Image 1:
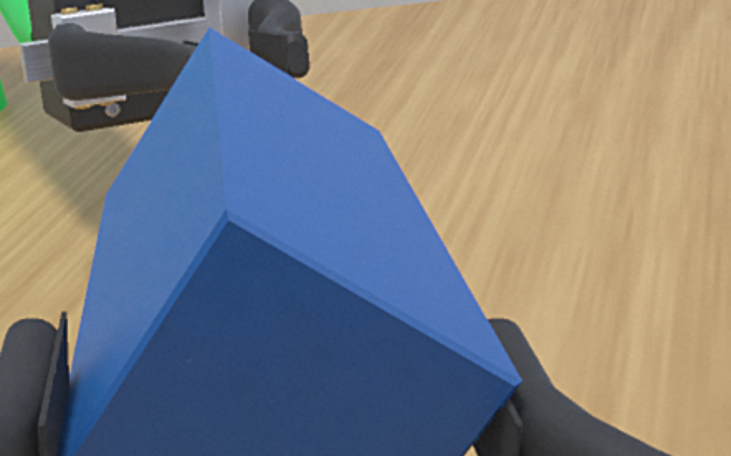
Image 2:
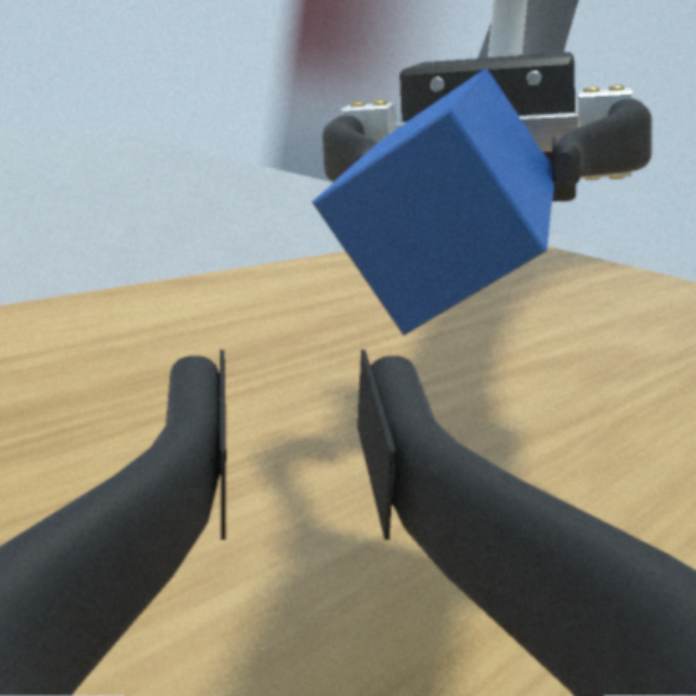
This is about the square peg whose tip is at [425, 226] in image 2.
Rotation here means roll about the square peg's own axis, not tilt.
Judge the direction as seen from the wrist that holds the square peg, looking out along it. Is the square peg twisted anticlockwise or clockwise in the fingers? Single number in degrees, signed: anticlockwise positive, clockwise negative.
-31

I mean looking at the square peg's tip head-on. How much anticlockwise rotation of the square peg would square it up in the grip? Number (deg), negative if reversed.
-31

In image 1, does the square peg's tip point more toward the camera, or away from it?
Away

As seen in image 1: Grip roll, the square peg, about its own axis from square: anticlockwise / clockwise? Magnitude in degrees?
31° clockwise

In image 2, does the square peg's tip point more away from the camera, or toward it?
Toward

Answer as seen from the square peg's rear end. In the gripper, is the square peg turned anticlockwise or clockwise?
Clockwise
